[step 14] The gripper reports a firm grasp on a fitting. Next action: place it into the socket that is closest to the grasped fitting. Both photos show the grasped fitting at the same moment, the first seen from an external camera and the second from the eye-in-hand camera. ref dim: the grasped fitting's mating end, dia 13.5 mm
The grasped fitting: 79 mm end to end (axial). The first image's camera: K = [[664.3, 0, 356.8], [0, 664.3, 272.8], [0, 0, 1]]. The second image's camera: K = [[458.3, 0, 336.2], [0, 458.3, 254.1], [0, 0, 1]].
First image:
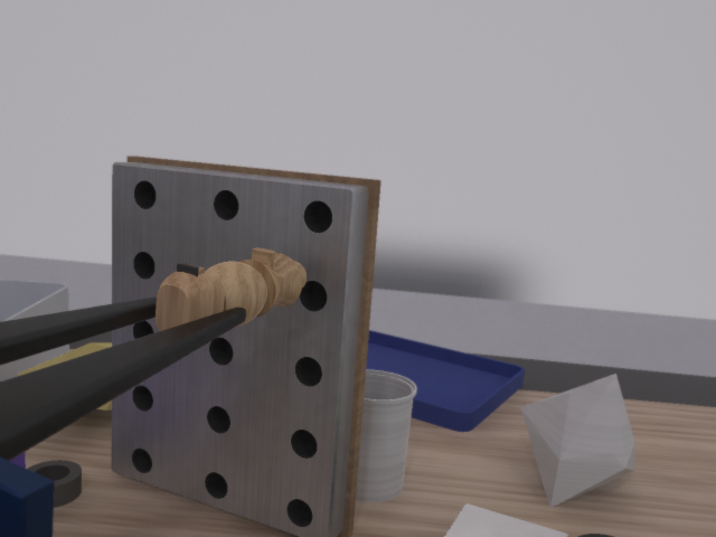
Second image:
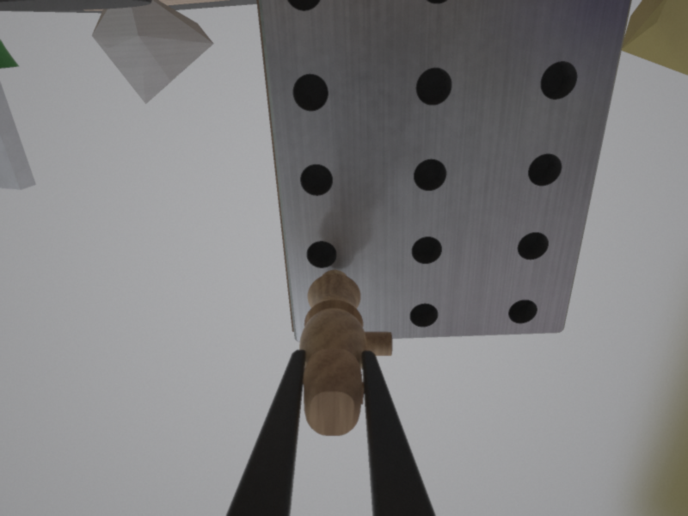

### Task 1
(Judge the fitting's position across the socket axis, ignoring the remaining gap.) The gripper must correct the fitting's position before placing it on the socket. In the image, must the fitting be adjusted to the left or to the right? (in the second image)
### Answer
To the left
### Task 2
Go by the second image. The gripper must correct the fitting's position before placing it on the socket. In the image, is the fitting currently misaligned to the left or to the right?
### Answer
To the right
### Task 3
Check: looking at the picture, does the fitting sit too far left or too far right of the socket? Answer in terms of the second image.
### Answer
Too far right
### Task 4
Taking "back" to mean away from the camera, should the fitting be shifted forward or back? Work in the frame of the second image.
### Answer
forward
